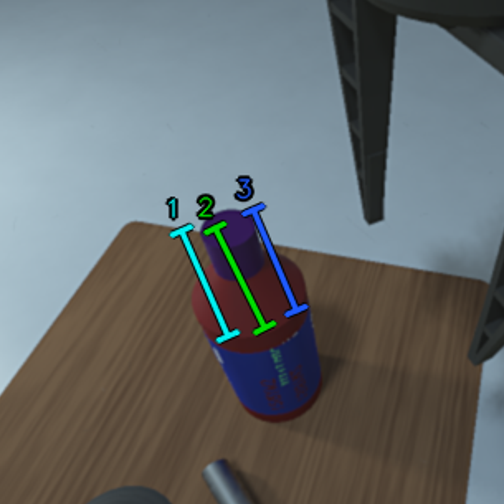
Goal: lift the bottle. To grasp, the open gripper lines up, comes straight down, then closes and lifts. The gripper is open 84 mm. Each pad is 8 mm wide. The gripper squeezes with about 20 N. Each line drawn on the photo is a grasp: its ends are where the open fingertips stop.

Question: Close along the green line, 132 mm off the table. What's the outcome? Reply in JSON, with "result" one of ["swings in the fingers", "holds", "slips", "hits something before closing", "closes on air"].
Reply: {"result": "holds"}
